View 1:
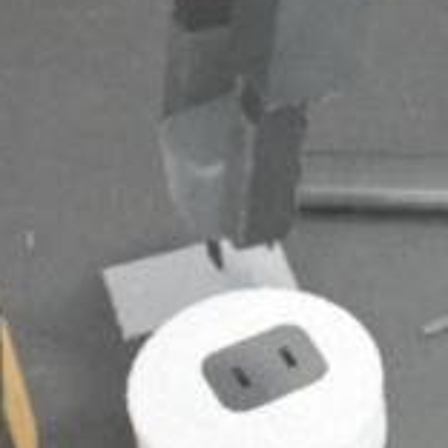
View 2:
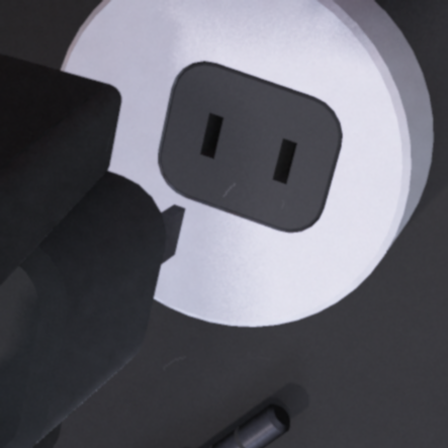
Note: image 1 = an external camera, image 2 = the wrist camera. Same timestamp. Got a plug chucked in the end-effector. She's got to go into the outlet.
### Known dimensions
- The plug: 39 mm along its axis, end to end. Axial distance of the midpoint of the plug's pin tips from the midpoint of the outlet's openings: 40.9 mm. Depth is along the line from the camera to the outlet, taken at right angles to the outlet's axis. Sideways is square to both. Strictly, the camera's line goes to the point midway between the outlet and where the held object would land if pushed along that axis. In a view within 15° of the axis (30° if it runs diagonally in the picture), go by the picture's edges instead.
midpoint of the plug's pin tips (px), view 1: (241,252)
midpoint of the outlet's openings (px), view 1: (264,366)
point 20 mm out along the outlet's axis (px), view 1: (255,313)
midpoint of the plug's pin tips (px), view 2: (128,211)
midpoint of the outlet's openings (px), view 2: (248,148)
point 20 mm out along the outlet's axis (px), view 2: (199,178)
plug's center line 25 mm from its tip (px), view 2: (13,277)
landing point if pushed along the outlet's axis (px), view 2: (244,142)
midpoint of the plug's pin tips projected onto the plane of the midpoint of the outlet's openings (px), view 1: (259,365)
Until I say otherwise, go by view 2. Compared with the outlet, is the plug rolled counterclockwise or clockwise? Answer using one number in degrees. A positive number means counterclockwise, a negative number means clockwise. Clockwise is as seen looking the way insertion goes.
0.0
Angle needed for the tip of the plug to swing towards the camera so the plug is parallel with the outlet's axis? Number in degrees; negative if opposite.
+0.5
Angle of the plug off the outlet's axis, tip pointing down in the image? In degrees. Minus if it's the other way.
+0.5
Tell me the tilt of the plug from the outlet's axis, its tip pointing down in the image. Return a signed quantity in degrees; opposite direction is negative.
+0.5
